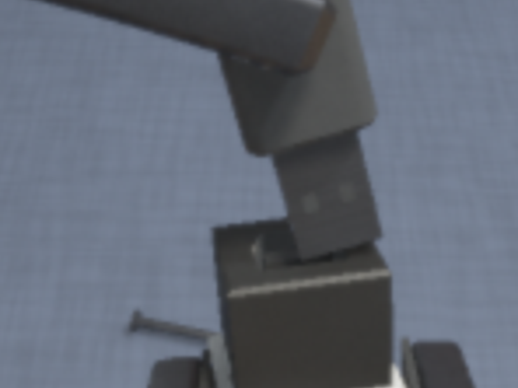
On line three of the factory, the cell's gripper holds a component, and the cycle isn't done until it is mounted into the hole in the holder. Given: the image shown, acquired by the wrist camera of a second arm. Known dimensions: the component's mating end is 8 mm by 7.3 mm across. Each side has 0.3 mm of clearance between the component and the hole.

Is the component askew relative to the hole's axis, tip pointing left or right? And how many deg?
11° right

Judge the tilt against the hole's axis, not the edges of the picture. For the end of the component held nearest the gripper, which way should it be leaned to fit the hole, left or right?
right

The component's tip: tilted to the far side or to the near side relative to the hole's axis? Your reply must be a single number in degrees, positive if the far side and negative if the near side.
1

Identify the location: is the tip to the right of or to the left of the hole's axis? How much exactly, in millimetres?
3.8 mm right

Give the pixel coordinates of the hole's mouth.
(296, 246)

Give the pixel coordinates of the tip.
(336, 234)

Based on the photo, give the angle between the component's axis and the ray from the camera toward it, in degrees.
63

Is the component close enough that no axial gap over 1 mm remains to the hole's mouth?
Yes

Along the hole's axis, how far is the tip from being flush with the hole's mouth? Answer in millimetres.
0.9 mm

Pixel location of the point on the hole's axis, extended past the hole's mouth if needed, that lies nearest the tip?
(296, 238)

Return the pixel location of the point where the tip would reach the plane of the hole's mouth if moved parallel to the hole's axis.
(336, 242)
